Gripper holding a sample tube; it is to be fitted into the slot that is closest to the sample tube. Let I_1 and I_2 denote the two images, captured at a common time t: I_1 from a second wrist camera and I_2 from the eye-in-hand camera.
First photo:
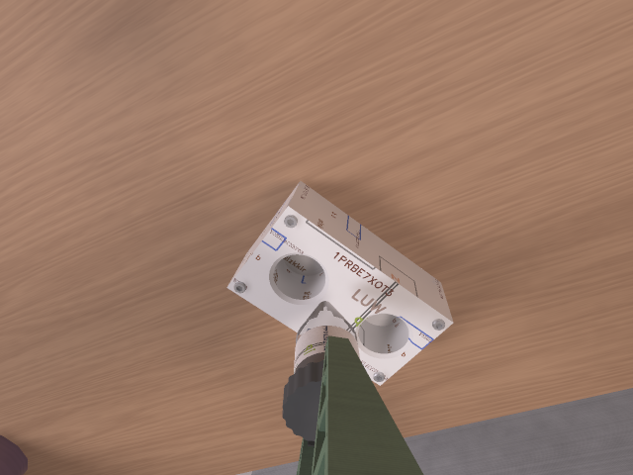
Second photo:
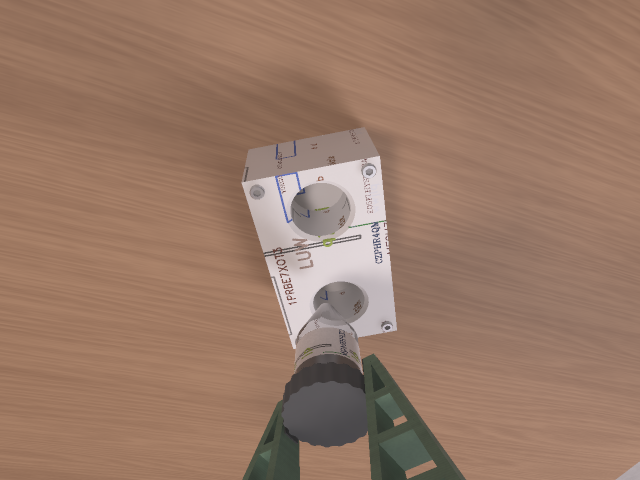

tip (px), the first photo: (325, 306)
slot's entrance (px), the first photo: (298, 279)
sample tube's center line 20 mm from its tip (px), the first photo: (326, 334)
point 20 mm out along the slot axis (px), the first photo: (292, 301)
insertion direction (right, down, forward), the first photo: [0.10, -0.43, 0.90]
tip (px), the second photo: (326, 308)
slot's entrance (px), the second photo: (339, 304)
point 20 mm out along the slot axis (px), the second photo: (343, 331)
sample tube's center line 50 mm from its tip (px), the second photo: (328, 390)
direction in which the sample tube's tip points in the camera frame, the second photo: [-0.01, -0.46, 0.89]
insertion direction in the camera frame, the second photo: [-0.08, -0.54, 0.84]
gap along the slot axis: 17.3 mm
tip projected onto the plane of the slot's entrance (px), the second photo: (323, 285)
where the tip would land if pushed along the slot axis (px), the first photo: (328, 287)
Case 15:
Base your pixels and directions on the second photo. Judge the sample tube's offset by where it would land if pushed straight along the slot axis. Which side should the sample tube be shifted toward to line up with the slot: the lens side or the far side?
the far side
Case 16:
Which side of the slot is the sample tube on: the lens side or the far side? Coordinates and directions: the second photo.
the lens side
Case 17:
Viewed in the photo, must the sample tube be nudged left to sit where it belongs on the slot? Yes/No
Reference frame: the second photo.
No
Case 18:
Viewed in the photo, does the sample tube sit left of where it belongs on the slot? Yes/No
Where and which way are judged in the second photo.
Yes
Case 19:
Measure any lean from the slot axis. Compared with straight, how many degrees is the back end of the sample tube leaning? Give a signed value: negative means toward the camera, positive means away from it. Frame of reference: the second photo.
-6.2°
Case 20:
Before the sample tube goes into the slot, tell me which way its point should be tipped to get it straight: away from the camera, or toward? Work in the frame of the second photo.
Toward
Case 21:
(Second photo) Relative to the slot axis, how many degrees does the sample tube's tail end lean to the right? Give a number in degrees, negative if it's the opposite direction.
-3.1
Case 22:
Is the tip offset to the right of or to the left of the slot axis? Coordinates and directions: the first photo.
right
